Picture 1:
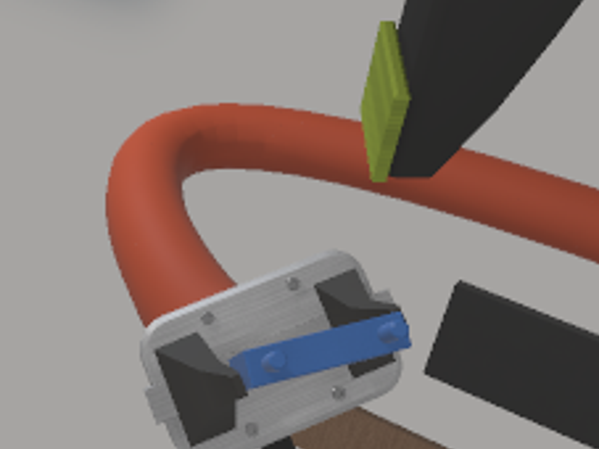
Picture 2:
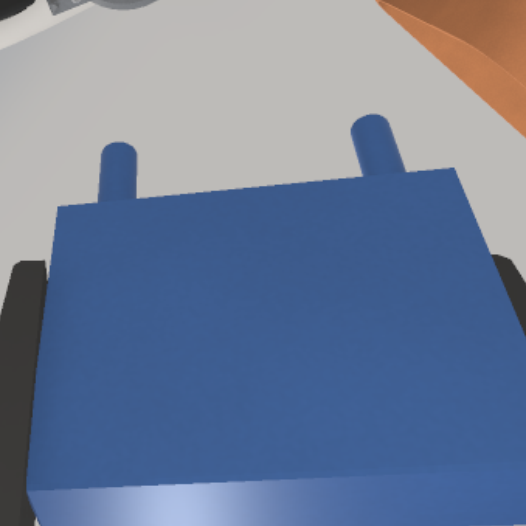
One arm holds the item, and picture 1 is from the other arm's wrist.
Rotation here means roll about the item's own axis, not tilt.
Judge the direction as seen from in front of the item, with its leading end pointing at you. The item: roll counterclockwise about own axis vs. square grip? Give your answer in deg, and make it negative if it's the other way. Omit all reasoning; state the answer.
-8
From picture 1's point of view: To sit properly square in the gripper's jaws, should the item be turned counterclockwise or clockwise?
Counterclockwise
